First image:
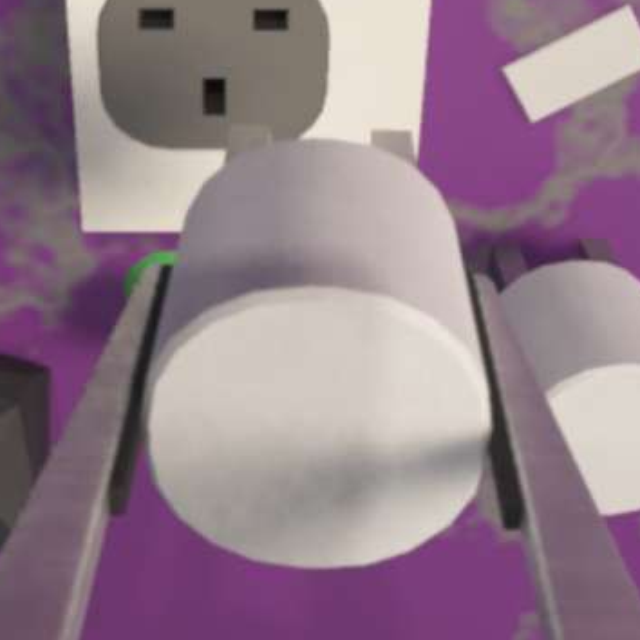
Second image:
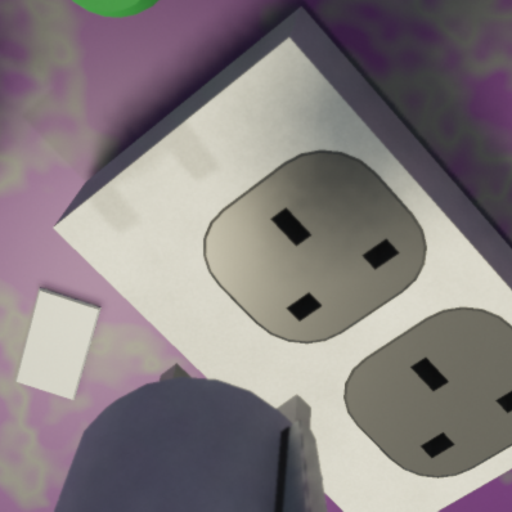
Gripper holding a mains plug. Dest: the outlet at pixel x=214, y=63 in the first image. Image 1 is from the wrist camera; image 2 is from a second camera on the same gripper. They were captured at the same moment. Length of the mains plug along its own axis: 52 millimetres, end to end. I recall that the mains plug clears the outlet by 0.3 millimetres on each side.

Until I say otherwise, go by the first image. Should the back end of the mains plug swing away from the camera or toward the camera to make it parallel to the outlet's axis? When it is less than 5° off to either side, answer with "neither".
neither

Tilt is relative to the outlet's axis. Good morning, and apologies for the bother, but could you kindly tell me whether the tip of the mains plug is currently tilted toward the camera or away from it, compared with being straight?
Away

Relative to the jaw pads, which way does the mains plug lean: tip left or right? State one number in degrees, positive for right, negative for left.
0

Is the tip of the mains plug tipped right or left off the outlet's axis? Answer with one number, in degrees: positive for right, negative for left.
4

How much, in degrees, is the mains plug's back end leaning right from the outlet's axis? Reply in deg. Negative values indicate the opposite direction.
-4

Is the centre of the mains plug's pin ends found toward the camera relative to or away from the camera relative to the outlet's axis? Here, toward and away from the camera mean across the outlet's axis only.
away

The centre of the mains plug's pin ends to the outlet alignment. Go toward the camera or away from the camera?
toward

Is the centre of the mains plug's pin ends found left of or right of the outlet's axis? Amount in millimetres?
18.1 mm right

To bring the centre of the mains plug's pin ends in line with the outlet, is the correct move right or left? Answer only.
left

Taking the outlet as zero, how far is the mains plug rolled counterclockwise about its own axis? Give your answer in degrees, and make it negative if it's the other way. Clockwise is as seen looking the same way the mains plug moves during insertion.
0
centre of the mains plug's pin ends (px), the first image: (318, 188)
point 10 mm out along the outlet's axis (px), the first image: (212, 87)
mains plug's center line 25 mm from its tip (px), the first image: (317, 288)
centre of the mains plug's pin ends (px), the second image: (212, 407)
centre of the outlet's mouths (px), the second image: (313, 251)
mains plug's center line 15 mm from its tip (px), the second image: (202, 463)
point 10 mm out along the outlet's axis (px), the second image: (309, 275)
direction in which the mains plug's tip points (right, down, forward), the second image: [0.00, -0.36, 0.93]
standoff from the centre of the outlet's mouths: 40.5 mm
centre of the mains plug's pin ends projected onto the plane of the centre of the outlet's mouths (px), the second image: (247, 289)
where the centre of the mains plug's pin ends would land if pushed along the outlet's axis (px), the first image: (305, 71)

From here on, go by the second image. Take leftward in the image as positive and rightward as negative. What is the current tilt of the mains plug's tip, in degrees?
4°
